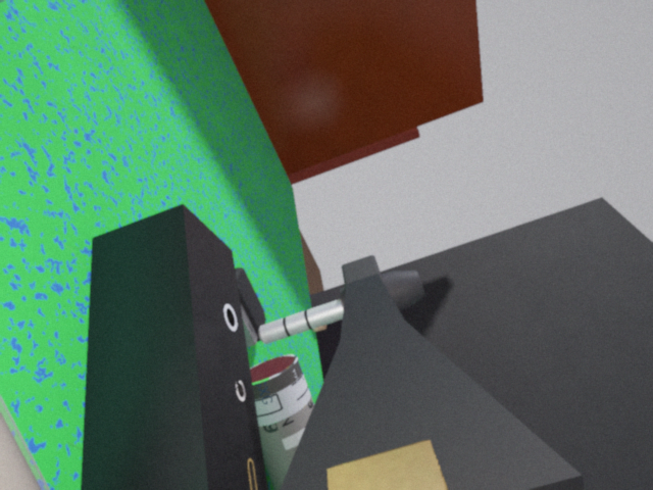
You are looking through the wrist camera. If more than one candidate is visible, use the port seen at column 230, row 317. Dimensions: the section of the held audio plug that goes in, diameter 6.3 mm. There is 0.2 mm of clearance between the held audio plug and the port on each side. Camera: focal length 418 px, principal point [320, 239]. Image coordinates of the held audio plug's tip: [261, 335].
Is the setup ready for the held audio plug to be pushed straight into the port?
Not yet. Move the held audio plug 9.0 mm up in the image and 1.6 mm farther from the camera. Then slide it straight in.
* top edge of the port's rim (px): [227, 308]
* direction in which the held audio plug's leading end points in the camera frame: [-0.94, 0.33, 0.12]
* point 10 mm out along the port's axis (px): [257, 308]
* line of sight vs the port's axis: 69°
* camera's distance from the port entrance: 14.8 cm
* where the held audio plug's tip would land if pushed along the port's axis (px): [236, 343]
